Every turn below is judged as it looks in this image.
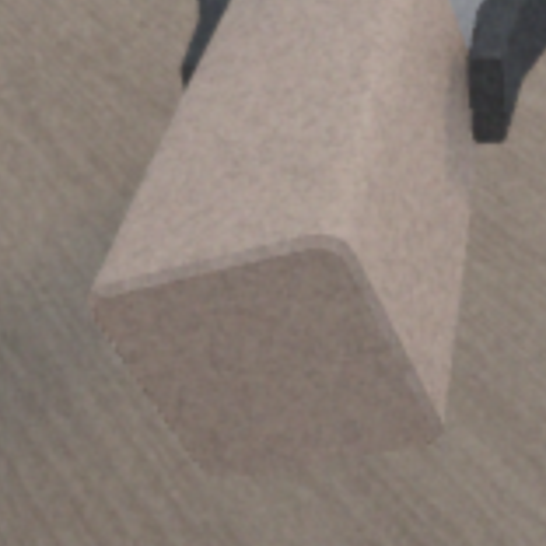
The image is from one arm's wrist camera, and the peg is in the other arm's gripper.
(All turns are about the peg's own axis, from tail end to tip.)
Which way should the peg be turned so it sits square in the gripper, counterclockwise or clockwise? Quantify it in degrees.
clockwise, 16 degrees
